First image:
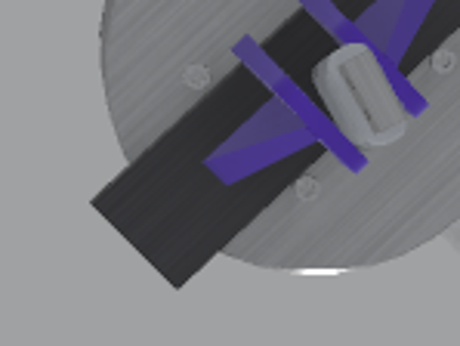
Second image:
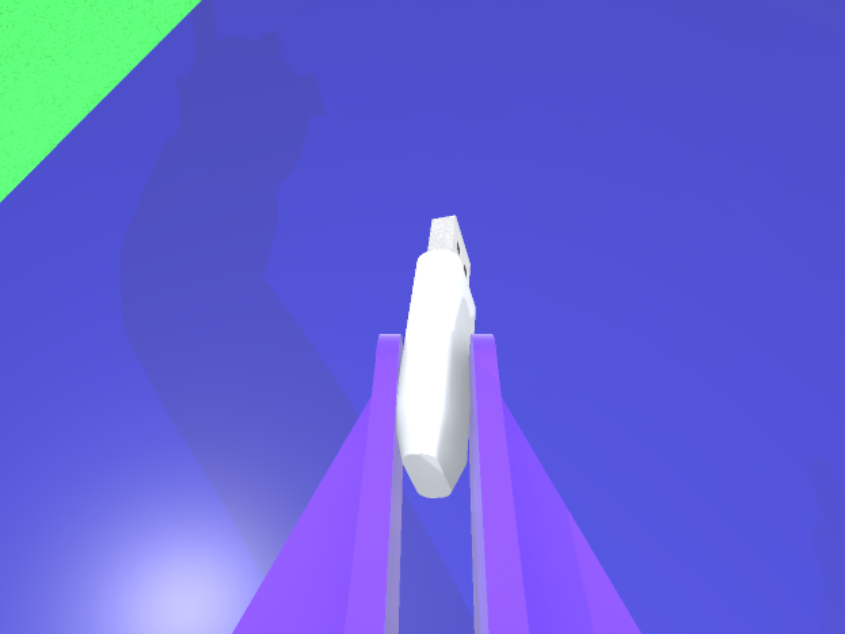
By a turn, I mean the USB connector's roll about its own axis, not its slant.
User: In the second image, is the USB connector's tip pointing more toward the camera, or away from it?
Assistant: away
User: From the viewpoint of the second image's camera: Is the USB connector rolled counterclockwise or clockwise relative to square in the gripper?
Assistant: counterclockwise
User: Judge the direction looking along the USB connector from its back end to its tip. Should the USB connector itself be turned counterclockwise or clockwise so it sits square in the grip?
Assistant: clockwise
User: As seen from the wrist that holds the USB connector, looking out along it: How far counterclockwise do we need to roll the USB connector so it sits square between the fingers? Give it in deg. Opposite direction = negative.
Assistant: -15
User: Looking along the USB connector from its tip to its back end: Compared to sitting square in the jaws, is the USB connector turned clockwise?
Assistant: yes
